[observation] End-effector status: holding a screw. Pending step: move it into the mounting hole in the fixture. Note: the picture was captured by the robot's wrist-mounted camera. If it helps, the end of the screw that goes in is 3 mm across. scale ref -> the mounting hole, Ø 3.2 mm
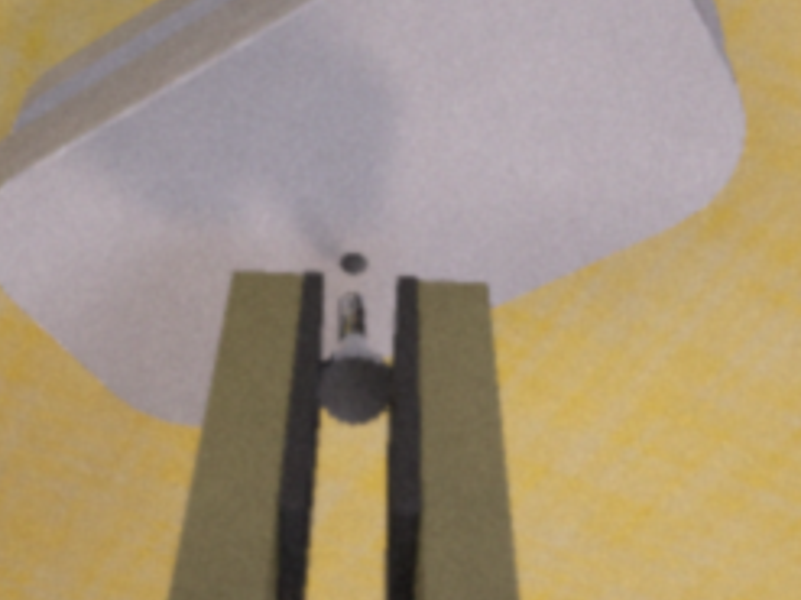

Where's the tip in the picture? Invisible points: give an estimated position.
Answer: (351, 304)

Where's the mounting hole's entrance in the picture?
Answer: (353, 263)

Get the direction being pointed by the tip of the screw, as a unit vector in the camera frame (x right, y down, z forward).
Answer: [-0.03, -0.42, 0.90]

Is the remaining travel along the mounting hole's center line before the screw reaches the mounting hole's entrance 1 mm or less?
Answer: no

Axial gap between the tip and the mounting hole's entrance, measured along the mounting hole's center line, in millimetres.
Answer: 6.8 mm

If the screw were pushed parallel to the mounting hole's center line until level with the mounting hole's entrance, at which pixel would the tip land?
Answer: (354, 263)

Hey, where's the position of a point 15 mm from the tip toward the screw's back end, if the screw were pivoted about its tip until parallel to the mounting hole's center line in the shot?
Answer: (346, 402)

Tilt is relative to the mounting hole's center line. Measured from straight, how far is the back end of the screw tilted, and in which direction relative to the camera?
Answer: 22.5°, toward the camera

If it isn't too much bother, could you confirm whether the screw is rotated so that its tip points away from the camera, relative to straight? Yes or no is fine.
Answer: Yes

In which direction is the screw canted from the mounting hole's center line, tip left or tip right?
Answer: left

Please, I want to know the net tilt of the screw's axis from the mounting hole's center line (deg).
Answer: 22.5
